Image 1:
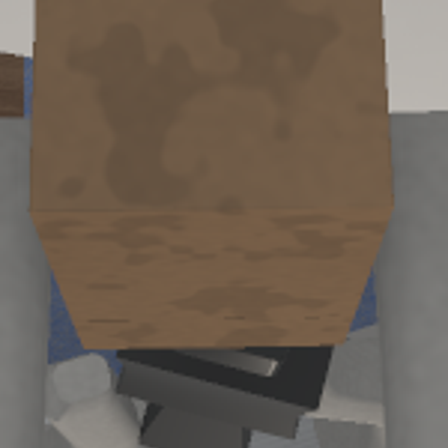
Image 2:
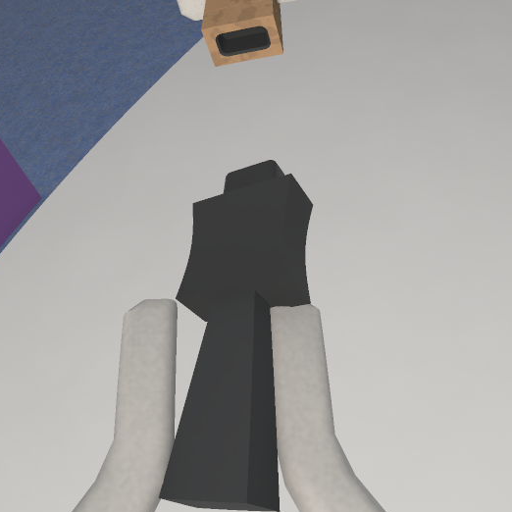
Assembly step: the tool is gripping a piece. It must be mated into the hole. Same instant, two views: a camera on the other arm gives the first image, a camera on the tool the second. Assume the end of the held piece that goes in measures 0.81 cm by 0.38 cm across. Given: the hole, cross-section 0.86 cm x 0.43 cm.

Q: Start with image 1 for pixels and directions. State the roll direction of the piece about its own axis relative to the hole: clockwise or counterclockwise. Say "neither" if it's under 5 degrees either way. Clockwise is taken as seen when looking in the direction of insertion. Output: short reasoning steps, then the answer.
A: Across its tip, its midline runs from (180, 309) to (288, 337)
Matched to the hole, that would run from (178, 323) to (289, 323)
So it's rolled about 15° counterclockwise
Answer: Counterclockwise
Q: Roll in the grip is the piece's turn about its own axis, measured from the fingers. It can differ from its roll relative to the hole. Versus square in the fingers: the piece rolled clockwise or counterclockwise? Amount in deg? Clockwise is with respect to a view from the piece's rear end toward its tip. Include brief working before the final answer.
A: Across its tip, its midline runs from (180, 309) to (288, 337)
Square in the fingers, that would run from (180, 338) to (287, 308)
So it's rolled about 31° counterclockwise
Answer: Counterclockwise, 31 degrees
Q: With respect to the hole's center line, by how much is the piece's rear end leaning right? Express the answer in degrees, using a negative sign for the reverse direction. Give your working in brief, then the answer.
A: Tip at (234, 323)
30 mm back along its center line: (207, 397)
If it were straight, that would be at (231, 397)
The difference has a component of 23.1 px left
At about 11.45 px/mm, that's 23.1 / 11.45 = 2.0 mm
Its rear end leans asin(2.0 / 30) = 4° that way, so its tip points right
Answer: -4
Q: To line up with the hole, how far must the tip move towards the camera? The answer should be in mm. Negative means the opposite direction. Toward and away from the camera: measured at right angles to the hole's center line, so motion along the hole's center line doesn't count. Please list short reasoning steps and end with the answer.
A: Image 1: tip at (234, 323), hole at (212, 264)
Image 2: tip at (255, 174), hole at (243, 41)
Let g be the gap along the axis, d the offset away from image 1's camera, and s the offset to the right in image 1
s ≈ 1.3 mm
In image 1 it looks 4.1 mm out along the axis: 0.25 g - 0.97 d + 0.03 s = 4.1
In image 2 it looks 18.7 mm out along the axis: 0.54 g + 0.8 d - 0.27 s = 18.7
Solving: g = 30.0 mm, d = 3.6 mm
Answer: 3.6
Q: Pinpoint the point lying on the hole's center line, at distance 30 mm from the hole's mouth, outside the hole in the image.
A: (213, 374)
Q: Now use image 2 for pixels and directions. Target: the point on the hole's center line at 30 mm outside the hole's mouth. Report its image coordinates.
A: (238, 158)
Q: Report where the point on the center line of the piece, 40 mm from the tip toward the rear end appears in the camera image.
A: (224, 462)
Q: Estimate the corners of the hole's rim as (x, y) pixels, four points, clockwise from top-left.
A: (216, 36), (263, 27), (269, 46), (223, 55)
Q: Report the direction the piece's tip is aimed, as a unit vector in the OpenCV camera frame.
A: [0.11, -0.86, 0.50]
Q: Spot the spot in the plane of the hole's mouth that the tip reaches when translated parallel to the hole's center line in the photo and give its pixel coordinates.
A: (255, 55)
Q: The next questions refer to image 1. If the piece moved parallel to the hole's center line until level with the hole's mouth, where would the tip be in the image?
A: (240, 195)
